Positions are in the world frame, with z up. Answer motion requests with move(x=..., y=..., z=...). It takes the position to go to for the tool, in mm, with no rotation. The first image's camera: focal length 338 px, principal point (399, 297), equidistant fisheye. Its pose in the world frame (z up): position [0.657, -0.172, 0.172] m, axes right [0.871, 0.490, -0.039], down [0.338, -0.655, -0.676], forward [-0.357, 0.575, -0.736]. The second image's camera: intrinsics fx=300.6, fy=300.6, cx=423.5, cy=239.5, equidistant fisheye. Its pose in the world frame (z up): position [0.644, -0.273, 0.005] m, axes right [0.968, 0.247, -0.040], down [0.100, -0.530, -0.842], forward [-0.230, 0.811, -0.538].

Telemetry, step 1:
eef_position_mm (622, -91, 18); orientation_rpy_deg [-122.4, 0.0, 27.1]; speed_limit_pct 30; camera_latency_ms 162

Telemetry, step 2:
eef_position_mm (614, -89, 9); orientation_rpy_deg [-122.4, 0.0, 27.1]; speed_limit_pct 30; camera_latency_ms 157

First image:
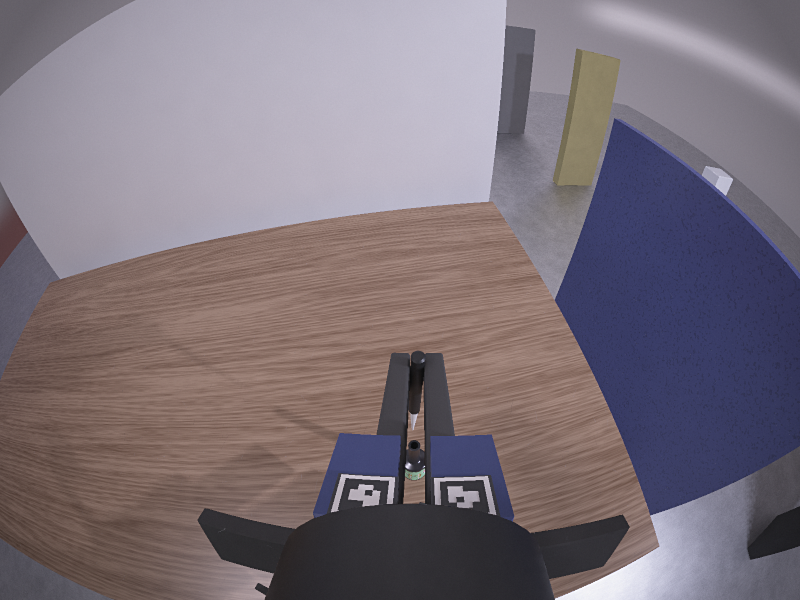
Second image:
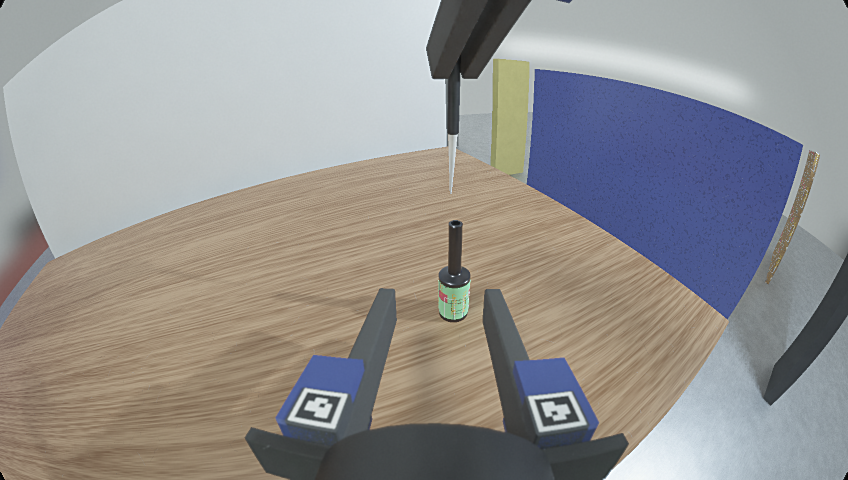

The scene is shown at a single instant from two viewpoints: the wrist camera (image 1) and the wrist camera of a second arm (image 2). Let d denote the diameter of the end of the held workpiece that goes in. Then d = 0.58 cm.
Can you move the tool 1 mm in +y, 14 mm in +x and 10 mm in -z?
move(x=628, y=-88, z=-1)
